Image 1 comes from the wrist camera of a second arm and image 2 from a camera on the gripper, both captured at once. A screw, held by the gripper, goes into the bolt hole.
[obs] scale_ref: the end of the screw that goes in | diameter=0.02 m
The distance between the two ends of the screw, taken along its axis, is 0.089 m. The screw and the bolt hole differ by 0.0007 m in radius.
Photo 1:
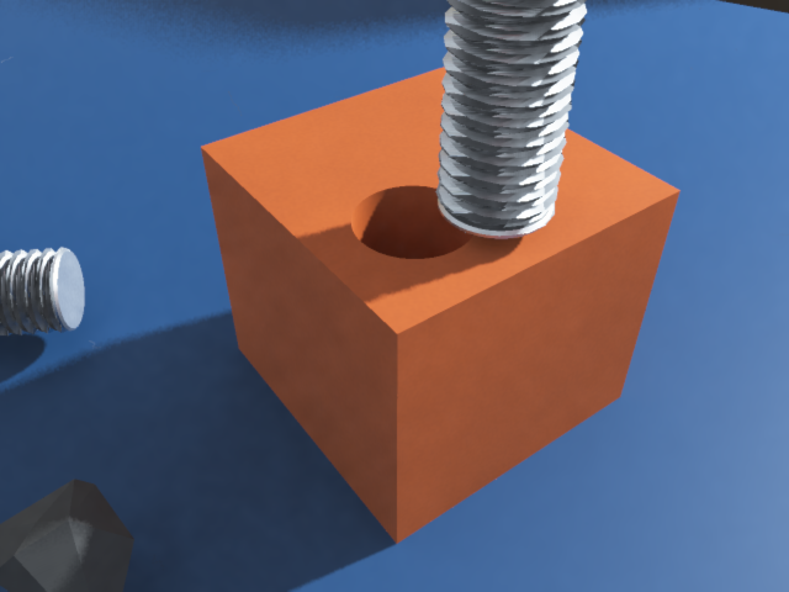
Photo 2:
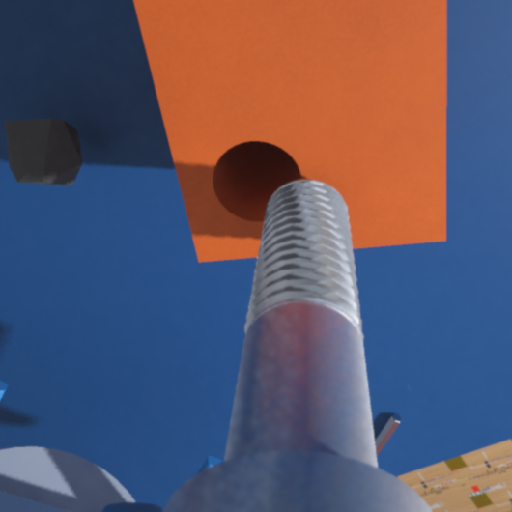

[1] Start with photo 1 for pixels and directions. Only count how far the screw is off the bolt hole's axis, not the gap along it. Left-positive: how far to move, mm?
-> 13 mm
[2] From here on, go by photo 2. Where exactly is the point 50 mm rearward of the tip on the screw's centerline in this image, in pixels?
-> [302, 374]
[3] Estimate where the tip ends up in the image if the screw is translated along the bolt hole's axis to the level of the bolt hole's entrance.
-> [306, 208]
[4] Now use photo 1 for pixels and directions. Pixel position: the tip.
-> [494, 206]
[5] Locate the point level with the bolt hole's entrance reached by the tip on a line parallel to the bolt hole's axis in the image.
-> [493, 220]
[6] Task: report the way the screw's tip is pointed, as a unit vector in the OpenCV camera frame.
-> [0.00, 0.75, 0.66]
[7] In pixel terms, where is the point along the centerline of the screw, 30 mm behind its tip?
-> [512, 31]
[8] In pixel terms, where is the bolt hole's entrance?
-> [413, 220]
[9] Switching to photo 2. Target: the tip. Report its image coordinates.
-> [306, 214]
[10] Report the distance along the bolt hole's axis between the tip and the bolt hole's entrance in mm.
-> 3 mm
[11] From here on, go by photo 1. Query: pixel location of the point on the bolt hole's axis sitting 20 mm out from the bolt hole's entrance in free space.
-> [415, 113]
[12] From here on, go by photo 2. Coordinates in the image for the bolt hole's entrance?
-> [257, 183]
